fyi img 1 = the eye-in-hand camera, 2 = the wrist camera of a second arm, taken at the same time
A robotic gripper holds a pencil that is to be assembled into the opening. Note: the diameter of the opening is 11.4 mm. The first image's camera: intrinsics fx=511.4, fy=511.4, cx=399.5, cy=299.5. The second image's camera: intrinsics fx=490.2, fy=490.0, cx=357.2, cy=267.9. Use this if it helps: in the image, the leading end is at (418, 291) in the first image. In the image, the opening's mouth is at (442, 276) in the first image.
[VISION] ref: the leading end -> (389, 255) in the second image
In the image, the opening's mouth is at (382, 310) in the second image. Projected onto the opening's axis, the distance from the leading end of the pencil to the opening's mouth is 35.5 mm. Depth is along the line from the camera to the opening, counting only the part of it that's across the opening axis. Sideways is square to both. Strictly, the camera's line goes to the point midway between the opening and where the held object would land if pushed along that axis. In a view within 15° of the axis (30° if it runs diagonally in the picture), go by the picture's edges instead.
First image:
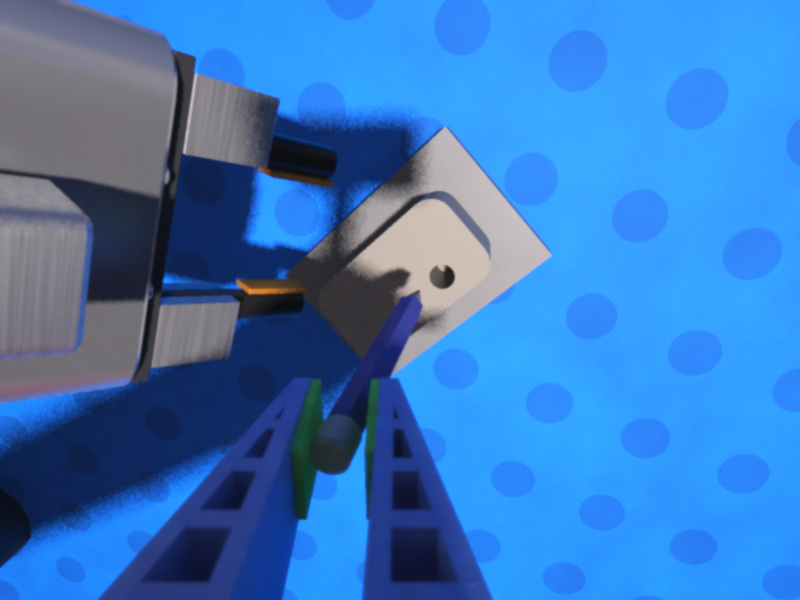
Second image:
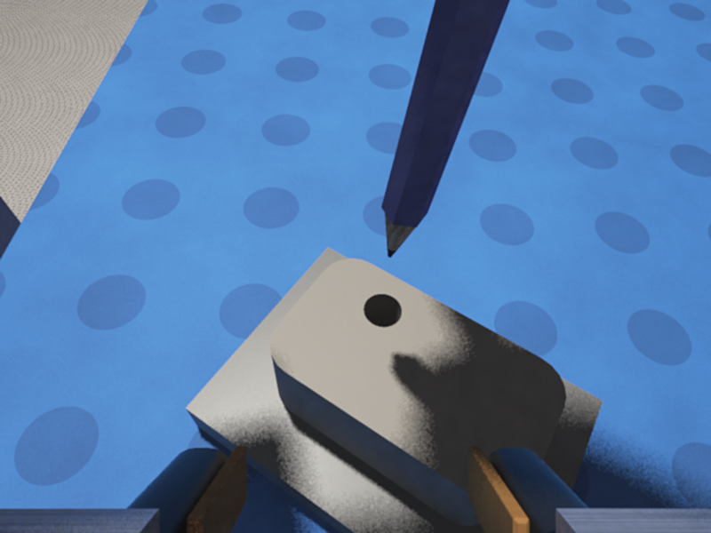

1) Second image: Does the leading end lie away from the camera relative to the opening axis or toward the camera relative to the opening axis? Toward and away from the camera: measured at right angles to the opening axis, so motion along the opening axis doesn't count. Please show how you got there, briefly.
The second image: leading end at (389, 255), opening at (382, 310)
The first image: leading end at (418, 291), opening at (442, 276)
Let g be the gap along the axis, d the offset away from the second image's camera, and s the offset to the right in the second image
s ≈ -1.0 mm
In the second image it looks 12.5 mm out along the axis: 0.51 g + 0.86 d + 0.01 s = 12.5
In the first image it looks -6.5 mm across the axis (right is positive): 0.99 d - 0.16 s = -6.5
Solving: g = 35.9 mm, d = -6.7 mm
So: toward
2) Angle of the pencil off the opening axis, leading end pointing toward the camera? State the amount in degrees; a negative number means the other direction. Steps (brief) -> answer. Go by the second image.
Leading end at (389, 255)
50 mm back along its center line: (453, 60)
If it were straight, that would be at (429, 51)
The difference has a component of 3.2 px toward the camera
At about 3.81 px/mm, that's 3.2 / 3.81 = 0.8 mm
Its back end leans asin(0.8 / 50) = 1° that way, so its leading end points away from the camera
So: -1
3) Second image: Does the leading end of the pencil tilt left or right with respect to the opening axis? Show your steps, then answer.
Leading end at (389, 255)
50 mm back along its center line: (453, 60)
If it were straight, that would be at (429, 51)
The difference has a component of 24.9 px right
At about 6.91 px/mm, that's 24.9 / 6.91 = 3.6 mm
Its back end leans asin(3.6 / 50) = 4° that way, so its leading end points left
So: left
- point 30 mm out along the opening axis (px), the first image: (434, 297)
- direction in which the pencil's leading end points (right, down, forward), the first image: [0.22, -0.36, 0.91]
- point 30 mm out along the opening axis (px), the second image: (395, 248)
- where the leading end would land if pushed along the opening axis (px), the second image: (375, 329)
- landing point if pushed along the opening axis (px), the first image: (429, 267)
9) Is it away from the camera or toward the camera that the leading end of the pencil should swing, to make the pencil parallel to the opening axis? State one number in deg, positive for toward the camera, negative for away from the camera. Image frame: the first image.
-4
